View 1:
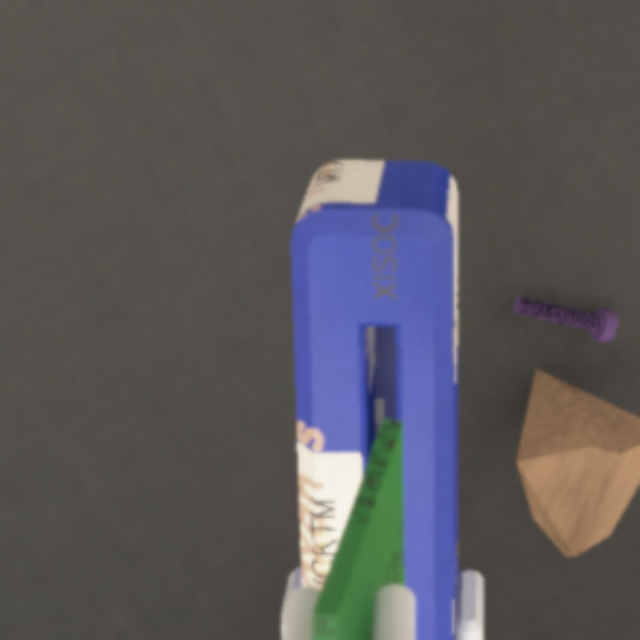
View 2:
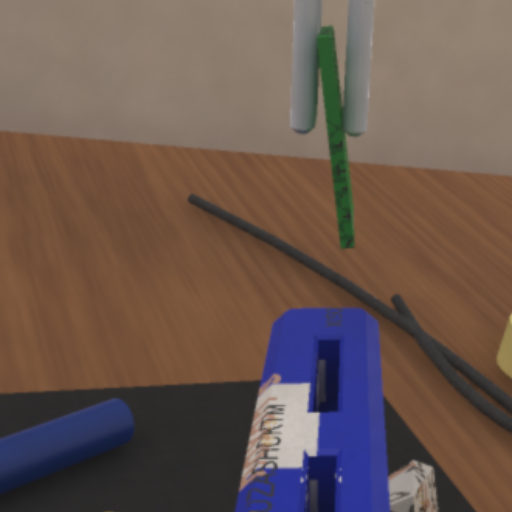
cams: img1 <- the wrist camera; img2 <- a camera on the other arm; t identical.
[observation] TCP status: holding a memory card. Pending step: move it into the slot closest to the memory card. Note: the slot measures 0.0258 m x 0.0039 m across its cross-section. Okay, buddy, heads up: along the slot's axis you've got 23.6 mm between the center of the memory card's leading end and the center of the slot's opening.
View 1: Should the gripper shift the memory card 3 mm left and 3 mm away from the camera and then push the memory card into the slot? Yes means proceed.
No. Swing the memory card's rear end 6° right and 2° away from the camera, pivoting on its leading end. Then make that move, and slide it straight in.
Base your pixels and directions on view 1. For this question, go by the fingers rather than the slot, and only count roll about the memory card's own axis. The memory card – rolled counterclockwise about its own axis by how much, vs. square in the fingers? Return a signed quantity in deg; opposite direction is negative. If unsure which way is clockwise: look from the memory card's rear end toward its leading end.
1
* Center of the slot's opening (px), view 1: (381, 422)
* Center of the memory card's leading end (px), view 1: (394, 521)
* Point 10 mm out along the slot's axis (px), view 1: (374, 469)
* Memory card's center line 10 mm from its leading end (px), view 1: (377, 579)
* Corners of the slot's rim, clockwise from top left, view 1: (364, 328), (395, 329), (397, 511), (367, 511)
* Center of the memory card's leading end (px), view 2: (347, 227)
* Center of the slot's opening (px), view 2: (327, 370)
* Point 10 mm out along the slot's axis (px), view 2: (326, 313)
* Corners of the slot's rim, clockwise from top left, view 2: (318, 336), (340, 336), (337, 409), (312, 410)
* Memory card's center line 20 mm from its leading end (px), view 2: (334, 105)
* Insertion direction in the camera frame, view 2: [0.00, 0.98, 0.21]
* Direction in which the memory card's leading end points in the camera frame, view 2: [0.10, 0.98, 0.16]
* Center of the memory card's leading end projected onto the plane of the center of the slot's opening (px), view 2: (348, 361)
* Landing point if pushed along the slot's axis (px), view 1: (409, 402)
